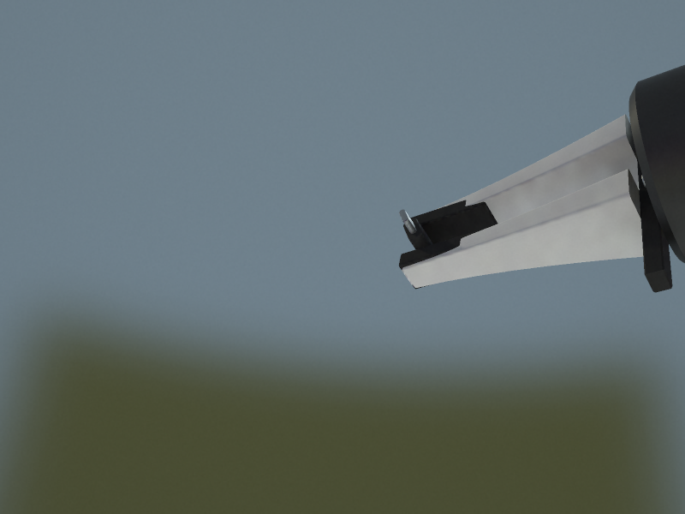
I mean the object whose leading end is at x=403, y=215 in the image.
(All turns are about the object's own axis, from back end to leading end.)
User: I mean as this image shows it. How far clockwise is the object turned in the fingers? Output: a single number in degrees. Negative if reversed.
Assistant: -23
